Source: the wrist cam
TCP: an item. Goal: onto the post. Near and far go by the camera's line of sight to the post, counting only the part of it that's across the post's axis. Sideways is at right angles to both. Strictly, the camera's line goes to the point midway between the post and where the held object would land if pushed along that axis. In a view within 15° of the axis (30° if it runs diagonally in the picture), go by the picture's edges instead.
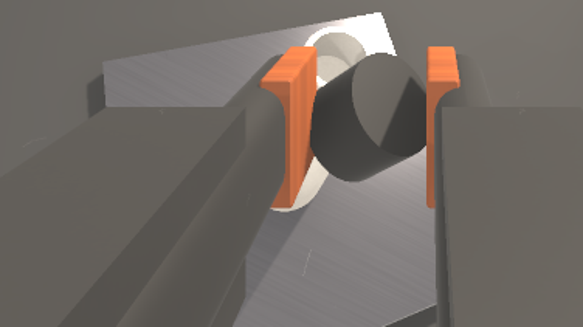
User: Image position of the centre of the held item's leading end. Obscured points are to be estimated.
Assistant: (346, 130)
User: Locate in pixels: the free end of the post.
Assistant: (338, 57)
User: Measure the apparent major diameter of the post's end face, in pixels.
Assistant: 71 px
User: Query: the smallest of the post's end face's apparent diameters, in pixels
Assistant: 65 px
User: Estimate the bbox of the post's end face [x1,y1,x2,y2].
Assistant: [303, 26, 373, 91]
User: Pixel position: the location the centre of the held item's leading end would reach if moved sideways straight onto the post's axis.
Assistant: (347, 38)
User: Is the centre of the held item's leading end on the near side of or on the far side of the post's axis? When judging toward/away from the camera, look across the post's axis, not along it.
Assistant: Near side
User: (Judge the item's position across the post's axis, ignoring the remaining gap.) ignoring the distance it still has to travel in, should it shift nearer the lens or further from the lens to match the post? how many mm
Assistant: further from the lens, 21 mm
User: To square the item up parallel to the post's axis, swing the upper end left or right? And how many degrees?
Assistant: Left, 21.0°
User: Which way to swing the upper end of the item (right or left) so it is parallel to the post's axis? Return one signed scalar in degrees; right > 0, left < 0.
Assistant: -21.0
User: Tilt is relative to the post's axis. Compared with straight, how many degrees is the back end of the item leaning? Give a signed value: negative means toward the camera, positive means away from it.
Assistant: +12.2°
